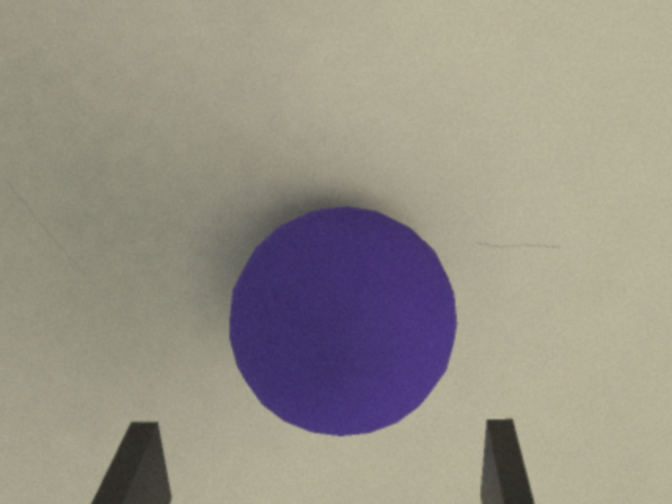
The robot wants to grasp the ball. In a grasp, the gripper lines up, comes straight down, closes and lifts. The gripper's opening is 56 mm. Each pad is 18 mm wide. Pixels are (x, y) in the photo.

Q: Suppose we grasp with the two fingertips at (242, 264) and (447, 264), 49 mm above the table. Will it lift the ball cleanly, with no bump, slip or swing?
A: No
